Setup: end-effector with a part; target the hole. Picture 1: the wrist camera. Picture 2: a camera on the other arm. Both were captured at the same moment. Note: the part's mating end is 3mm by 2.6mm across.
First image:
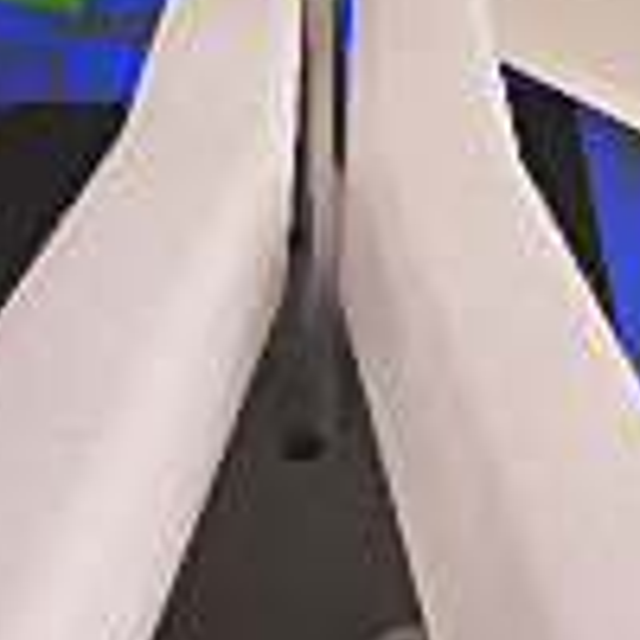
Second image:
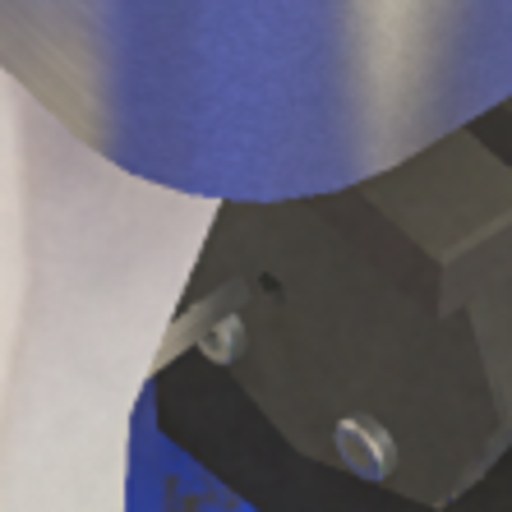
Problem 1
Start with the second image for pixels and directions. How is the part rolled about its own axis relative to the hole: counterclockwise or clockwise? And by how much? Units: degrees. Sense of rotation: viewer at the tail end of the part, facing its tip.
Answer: Hard to tell from this view: somewhere between 13° clockwise and 28° counterclockwise. I'd look again from closer, or from another side.
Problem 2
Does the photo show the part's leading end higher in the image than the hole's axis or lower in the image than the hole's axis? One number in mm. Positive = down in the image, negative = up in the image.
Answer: -1.6
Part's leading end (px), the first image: (328, 425)
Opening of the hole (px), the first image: (300, 443)
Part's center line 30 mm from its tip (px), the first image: (322, 70)
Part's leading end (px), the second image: (244, 286)
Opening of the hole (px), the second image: (272, 288)
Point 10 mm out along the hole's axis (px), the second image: (191, 345)
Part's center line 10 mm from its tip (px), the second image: (162, 348)
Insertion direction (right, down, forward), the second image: [0.74, -0.53, 0.40]
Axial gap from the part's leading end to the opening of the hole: 1.6 mm
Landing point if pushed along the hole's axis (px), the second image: (257, 277)
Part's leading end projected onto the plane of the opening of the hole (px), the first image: (329, 441)
